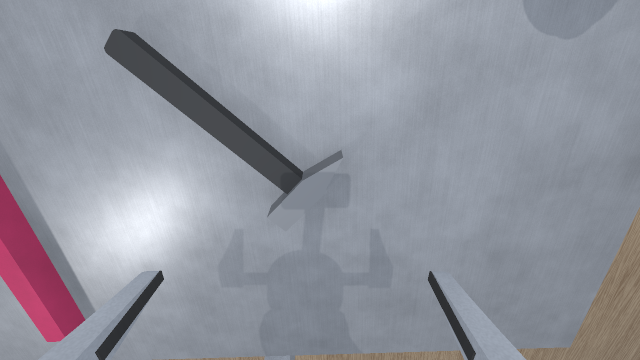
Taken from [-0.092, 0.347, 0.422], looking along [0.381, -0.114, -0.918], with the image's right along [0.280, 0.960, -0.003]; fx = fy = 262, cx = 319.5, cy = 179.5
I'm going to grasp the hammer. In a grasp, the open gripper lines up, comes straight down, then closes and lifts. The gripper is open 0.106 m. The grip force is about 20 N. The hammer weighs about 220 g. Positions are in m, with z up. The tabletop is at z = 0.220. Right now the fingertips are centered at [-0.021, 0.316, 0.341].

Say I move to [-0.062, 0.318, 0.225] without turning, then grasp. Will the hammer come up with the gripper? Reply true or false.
false

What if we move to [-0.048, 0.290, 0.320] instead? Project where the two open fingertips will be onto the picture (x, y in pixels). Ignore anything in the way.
[106, 208] and [343, 209]

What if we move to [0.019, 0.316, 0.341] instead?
[207, 339] and [439, 339]

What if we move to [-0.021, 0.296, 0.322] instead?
[147, 254] and [370, 254]

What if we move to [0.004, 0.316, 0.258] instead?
[243, 217] and [389, 218]

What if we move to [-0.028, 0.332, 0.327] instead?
[204, 230] and [449, 230]

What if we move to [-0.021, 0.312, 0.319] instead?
[180, 243] and [401, 243]

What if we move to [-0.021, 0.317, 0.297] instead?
[208, 216] and [400, 216]
